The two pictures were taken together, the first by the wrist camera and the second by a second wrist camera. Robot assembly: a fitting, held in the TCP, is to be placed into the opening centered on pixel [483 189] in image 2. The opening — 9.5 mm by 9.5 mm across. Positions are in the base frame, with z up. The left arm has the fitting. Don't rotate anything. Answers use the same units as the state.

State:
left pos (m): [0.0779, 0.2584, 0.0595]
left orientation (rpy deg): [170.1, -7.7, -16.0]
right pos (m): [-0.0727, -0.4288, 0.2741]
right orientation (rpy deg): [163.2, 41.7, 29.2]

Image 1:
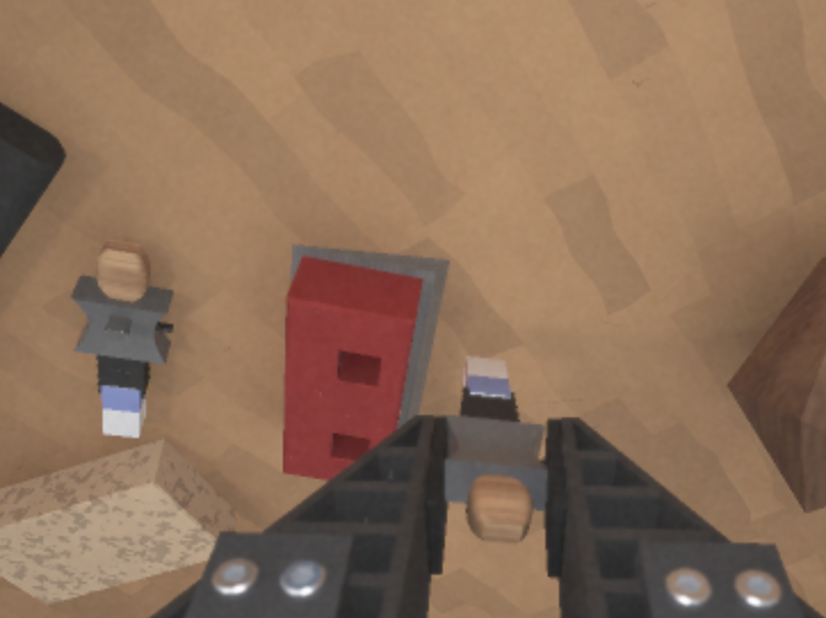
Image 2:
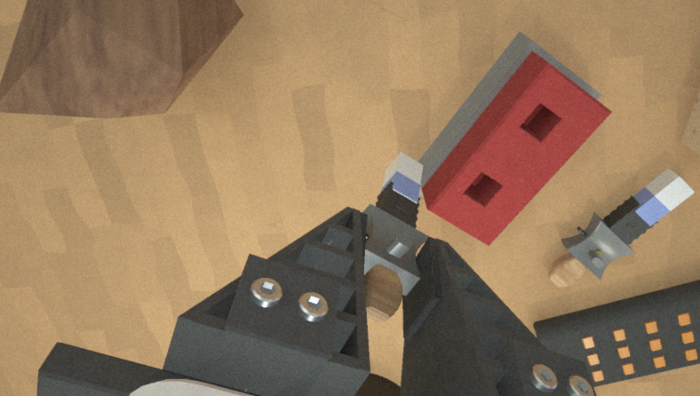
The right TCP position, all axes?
[-0.0727, -0.4288, 0.2741]
